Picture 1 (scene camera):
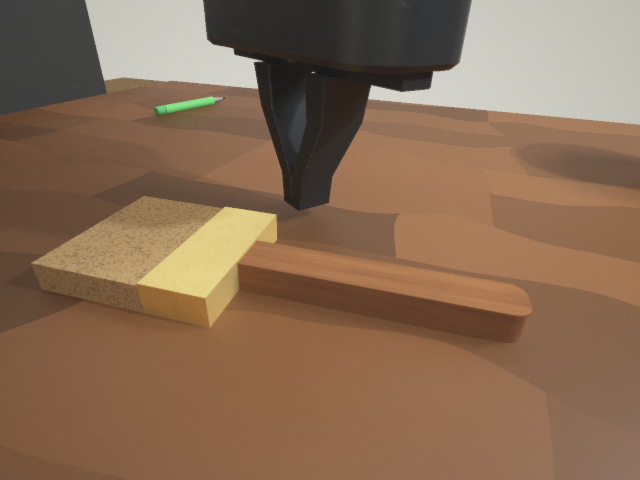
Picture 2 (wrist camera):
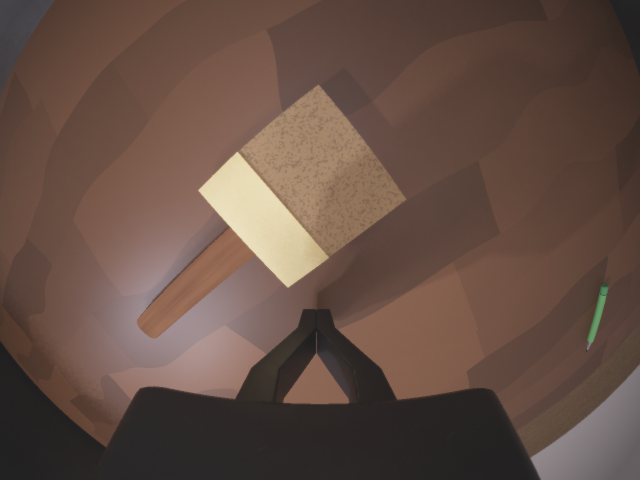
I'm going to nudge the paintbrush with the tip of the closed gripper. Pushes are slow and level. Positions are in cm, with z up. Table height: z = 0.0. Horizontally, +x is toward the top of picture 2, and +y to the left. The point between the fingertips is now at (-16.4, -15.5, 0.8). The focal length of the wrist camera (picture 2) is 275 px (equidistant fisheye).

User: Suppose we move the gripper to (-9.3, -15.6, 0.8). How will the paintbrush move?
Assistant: It slides, and turns counterclockwise by about 20° (seen from above).

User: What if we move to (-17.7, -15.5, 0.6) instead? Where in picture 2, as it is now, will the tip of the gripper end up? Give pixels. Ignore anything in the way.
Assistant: (316, 338)
